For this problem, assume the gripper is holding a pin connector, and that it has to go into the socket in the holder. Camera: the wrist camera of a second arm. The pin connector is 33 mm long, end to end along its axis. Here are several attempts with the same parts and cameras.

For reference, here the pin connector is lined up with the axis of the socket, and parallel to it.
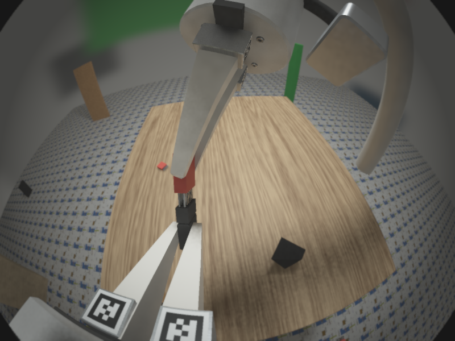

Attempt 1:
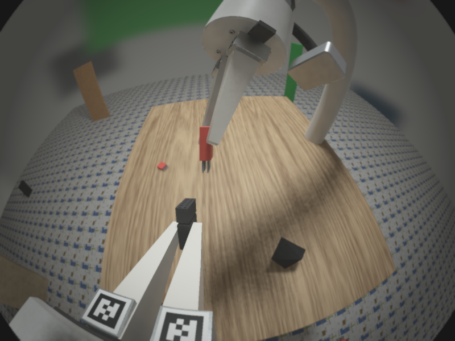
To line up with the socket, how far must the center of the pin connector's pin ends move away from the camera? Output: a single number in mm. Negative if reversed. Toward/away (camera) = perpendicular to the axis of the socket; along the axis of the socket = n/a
-19.9

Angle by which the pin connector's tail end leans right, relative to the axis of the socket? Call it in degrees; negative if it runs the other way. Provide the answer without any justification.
0.3

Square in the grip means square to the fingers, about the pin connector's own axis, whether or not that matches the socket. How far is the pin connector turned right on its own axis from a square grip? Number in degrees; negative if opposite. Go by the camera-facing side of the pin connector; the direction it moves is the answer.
-20.5
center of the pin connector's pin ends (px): (206, 170)

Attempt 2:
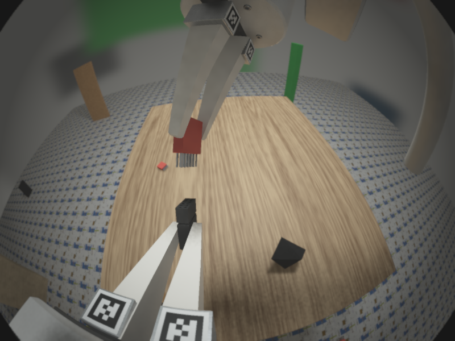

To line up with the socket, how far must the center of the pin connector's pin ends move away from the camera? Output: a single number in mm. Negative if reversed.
-5.1

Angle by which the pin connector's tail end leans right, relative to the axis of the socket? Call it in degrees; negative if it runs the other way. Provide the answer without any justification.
3.3

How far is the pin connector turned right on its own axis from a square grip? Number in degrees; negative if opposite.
0.0
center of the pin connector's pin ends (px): (186, 167)

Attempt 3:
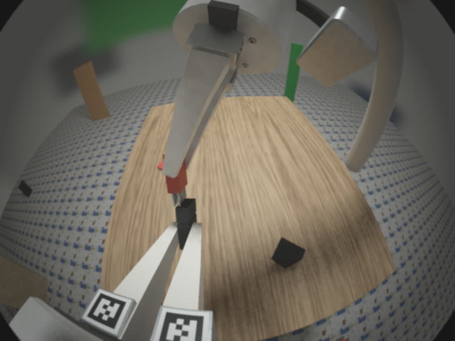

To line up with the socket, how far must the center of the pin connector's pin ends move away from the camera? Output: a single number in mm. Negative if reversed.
-1.5

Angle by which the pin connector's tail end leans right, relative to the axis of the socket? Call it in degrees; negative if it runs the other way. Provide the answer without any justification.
-5.1

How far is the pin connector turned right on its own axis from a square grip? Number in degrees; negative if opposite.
-0.1
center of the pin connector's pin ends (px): (180, 201)

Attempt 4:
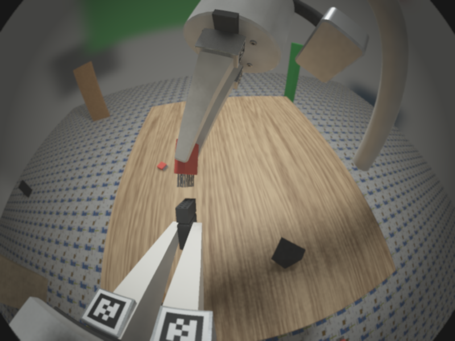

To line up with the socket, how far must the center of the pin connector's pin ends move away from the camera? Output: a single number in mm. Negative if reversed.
-10.6

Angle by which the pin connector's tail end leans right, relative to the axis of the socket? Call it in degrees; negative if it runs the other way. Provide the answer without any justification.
4.2

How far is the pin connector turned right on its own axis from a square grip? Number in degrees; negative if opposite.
-9.9
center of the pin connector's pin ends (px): (186, 186)

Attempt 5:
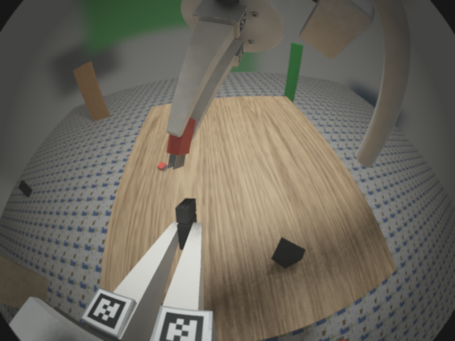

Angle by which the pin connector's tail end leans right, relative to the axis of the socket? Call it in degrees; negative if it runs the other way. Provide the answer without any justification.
10.9

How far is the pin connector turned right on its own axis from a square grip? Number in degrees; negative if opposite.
0.1
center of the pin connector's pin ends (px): (176, 167)

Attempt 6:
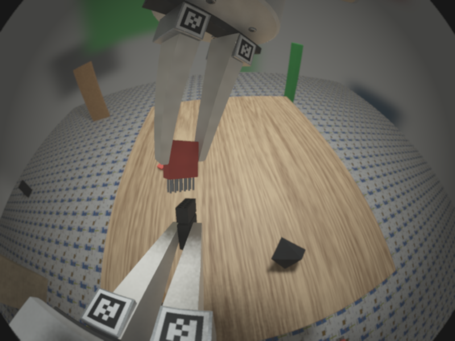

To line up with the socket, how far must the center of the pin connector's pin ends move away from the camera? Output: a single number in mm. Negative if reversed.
-1.0

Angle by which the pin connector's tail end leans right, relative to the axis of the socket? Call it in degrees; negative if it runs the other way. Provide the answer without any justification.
2.1

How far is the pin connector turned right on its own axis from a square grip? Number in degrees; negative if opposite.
0.0
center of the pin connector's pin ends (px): (181, 191)

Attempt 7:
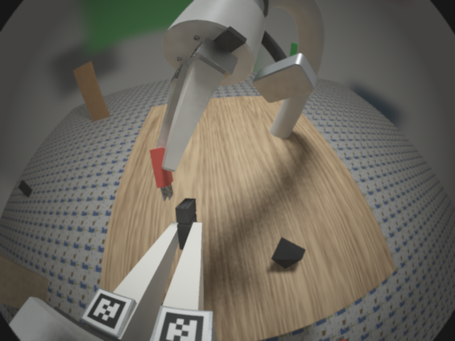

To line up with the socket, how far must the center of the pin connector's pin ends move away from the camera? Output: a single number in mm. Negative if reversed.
-4.0

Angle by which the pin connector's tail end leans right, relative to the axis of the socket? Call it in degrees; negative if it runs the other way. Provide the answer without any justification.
-9.5

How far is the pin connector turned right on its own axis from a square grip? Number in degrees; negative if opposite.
-23.5
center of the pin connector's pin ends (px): (169, 197)
